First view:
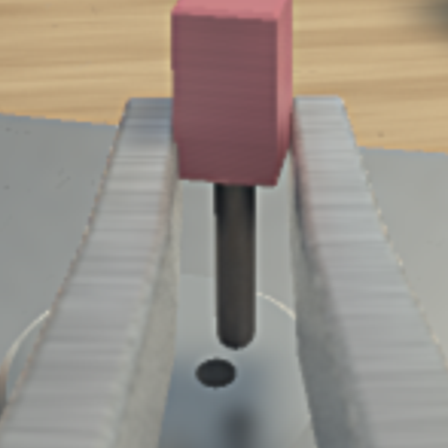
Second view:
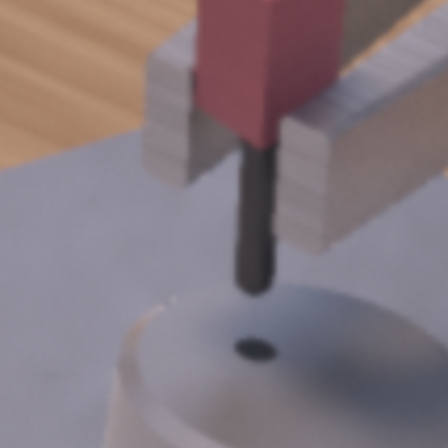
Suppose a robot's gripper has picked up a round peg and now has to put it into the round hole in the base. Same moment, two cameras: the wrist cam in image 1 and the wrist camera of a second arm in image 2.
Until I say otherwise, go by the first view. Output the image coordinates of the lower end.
[235, 345]
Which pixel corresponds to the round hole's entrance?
[216, 373]
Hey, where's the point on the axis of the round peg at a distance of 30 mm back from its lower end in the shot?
[234, 97]
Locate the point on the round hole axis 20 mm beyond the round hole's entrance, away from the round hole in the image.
[209, 238]
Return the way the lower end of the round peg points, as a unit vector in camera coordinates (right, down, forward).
[0.01, 0.95, 0.32]
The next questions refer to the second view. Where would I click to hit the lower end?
[253, 291]
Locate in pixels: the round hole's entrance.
[255, 350]
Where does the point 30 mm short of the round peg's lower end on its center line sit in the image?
[267, 52]
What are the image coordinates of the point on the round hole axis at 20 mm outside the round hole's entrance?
[287, 184]
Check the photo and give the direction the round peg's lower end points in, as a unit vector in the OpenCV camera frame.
[0.01, 0.81, 0.59]
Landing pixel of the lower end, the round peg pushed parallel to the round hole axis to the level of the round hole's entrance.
[245, 336]
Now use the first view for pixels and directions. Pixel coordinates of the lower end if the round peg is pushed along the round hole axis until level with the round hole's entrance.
[237, 380]
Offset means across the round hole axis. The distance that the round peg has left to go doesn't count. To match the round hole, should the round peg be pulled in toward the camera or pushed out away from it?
Pushed out
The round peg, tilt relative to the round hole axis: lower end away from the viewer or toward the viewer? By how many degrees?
toward, 9.1 deg
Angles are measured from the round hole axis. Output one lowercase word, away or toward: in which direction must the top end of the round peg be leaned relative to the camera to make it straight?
toward
